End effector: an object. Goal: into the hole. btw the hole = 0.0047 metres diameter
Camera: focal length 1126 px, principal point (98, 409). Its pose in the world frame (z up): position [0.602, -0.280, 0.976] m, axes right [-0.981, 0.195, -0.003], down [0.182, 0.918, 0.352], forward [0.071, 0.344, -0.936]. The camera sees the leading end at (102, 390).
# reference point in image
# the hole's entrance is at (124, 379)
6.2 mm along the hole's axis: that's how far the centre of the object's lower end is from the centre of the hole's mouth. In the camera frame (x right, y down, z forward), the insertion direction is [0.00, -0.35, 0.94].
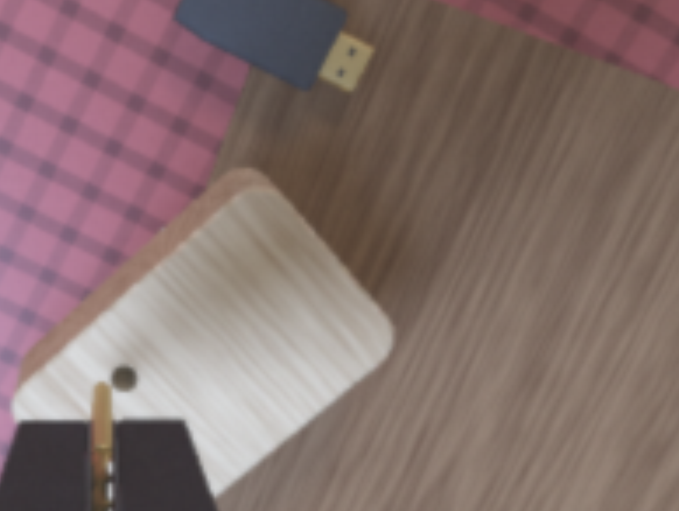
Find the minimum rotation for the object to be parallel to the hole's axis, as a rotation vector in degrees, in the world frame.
[0, 0, 0]
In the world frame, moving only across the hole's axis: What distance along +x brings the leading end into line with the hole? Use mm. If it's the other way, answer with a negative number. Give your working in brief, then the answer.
Move right ≈ 3.8 mm, along [-0.99, 0.16, 0.00]
Move to the far side ≈ 0.3 mm, along [0.16, 0.99, 0.00]
x: 3.8 × -0.99 + 0.3 × 0.16 = -3.7 mm
Answer: -3.7
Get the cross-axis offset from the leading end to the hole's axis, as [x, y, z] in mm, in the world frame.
[-3.7, 0.9, 0.0]
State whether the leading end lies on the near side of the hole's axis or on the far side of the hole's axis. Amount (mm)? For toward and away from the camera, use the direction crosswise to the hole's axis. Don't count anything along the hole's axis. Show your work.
Leading end at (102, 390), hole at (124, 379)
Gap along the axis ≈ 6.2 mm
Pushed straight in, it lands at (102, 378)
Its miss has a component of 1.6 px to the near side
Scale that way ≈ 5.58 px/mm
Offset = 1.6 / 5.58 = 0.3 mm
Answer: near side, 0.3 mm
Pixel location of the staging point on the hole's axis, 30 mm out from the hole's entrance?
(128, 446)
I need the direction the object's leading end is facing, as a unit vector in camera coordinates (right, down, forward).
[0.00, -0.35, 0.94]
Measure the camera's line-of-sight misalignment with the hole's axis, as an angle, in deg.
19°
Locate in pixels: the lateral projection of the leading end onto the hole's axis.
(125, 391)
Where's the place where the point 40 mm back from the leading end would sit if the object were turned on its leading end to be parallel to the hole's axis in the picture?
(102, 493)
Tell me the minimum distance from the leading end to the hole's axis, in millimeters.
3.8 mm
